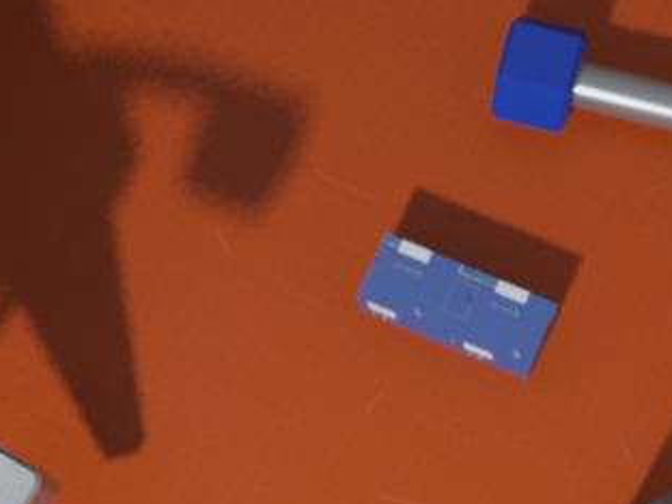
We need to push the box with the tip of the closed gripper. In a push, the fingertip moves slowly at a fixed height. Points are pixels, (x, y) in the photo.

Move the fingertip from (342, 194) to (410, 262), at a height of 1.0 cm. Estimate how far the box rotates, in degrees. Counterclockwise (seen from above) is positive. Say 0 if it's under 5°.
0
